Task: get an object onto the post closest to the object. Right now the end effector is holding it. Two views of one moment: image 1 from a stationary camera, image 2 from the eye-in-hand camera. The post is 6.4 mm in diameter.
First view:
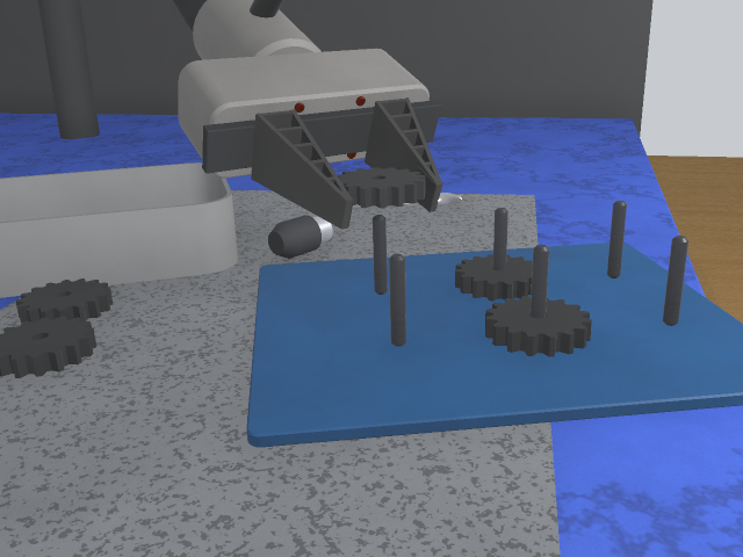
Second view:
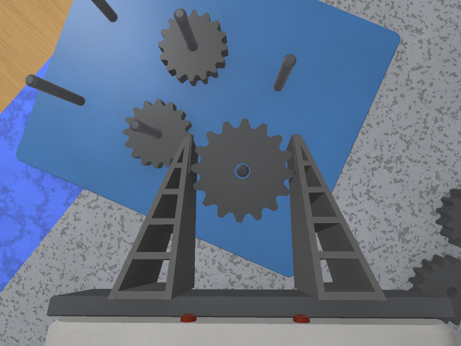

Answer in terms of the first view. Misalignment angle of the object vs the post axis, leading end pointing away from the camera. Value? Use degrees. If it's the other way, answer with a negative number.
0
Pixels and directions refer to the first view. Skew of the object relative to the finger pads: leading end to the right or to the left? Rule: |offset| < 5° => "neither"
neither
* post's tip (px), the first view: [378, 215]
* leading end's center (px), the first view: [378, 195]
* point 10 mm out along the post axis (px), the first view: [378, 194]
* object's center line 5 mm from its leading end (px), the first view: [378, 185]
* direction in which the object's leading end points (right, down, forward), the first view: [0.02, 0.93, 0.36]
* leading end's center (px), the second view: [242, 170]
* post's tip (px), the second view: [242, 170]
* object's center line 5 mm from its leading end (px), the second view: [242, 170]
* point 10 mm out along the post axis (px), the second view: [242, 171]
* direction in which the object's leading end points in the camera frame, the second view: [0.04, -0.03, 1.00]
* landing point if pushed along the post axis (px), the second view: [242, 170]
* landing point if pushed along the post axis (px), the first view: [379, 215]
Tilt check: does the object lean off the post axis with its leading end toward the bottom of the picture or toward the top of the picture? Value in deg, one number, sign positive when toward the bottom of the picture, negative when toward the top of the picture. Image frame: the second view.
1
